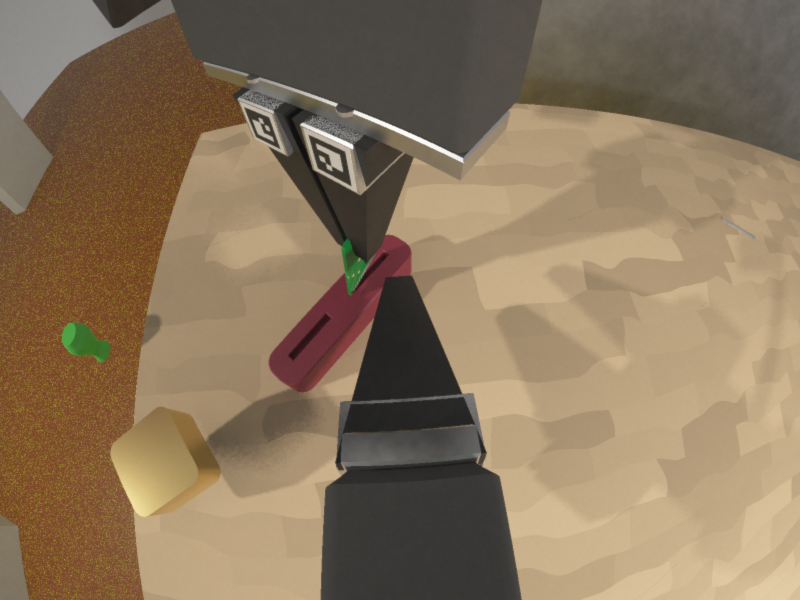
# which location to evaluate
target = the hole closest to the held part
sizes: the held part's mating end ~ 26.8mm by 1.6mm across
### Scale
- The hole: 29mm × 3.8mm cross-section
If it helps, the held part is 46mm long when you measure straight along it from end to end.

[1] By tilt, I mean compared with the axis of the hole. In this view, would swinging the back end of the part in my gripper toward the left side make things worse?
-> No
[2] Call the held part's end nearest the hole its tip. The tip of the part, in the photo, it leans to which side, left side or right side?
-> left
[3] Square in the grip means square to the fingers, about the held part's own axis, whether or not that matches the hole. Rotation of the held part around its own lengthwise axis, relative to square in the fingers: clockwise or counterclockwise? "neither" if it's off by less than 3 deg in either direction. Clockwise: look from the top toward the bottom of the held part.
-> Counterclockwise
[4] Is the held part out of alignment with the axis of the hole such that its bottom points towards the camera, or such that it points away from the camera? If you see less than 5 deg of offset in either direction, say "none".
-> none
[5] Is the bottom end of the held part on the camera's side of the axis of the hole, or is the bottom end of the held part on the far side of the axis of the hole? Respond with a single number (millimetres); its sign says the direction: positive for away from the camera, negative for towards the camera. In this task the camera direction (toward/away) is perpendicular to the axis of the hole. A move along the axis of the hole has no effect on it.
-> -3
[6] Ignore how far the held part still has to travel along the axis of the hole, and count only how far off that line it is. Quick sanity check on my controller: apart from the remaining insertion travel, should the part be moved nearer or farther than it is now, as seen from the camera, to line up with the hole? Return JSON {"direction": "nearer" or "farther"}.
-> {"direction": "farther"}
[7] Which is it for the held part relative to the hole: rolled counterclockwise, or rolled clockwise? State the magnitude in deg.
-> 13 deg counterclockwise
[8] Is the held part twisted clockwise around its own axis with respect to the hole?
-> No
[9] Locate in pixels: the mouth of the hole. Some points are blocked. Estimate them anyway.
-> (368, 271)
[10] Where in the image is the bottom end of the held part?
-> (362, 273)
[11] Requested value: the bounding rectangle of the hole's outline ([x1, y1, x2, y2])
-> [348, 250, 388, 293]
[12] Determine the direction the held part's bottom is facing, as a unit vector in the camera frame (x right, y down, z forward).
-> [-0.07, 0.41, 0.91]
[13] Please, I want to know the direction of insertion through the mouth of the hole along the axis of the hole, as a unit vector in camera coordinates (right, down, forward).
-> [0.01, 0.42, 0.91]
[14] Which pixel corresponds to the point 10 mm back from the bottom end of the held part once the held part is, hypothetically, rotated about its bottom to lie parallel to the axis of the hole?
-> (360, 264)
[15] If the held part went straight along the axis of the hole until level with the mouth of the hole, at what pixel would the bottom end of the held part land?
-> (363, 277)
